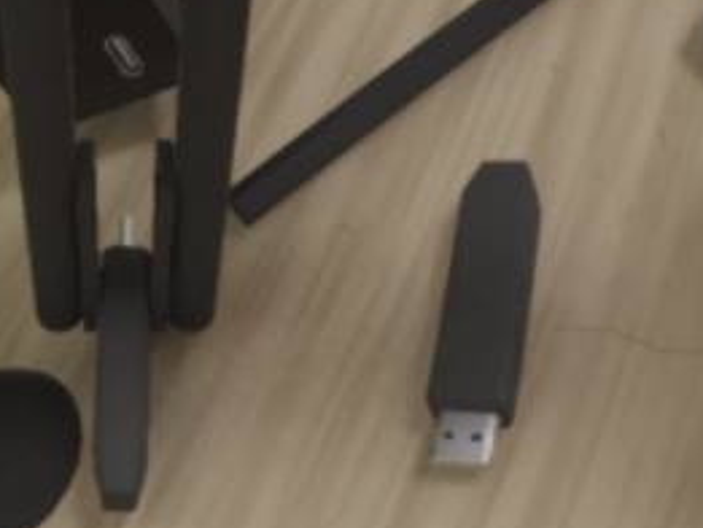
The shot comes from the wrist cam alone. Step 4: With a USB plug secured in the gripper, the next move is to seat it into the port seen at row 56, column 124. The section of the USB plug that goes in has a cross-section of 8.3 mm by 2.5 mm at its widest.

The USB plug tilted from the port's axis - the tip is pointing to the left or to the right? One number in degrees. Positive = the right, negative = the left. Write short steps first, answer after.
Tip at (127, 231)
30 mm back along its center line: (122, 394)
If it were straight, that would be at (127, 393)
The difference has a component of 5.2 px to the left
At about 6.97 px/mm, that's 5.2 / 6.97 = 0.7 mm
Its rear end leans asin(0.7 / 30) = 1° that way, so its tip points to the right
So: +1
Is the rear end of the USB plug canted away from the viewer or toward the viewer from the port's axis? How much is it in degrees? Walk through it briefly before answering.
If it were straight, the USB plug would be seen about 51° from end-on
It's seen about 51° from end-on
Its rear end leans 51 - 51 = 0°
So: 0 degrees
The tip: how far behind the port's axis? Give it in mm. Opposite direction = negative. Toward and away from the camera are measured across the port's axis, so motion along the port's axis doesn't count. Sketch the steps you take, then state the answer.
Tip at (127, 231), port at (124, 56)
Gap along the axis ≈ 25.9 mm
Pushed straight in, it lands at (127, 117)
Its miss has a component of 61.1 px away from the viewer
Scale that way ≈ 4.27 px/mm
Offset = 61.1 / 4.27 = 14.3 mm
So: +14.3
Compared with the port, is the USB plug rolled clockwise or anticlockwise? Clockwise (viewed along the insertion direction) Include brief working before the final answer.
Across its tip, its midline runs from (119, 231) to (135, 231)
Matched to the port, that would run from (120, 233) to (134, 229)
So it's rolled about 27° clockwise
So: clockwise
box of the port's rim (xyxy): [107, 38, 140, 73]
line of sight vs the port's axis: 41 degrees
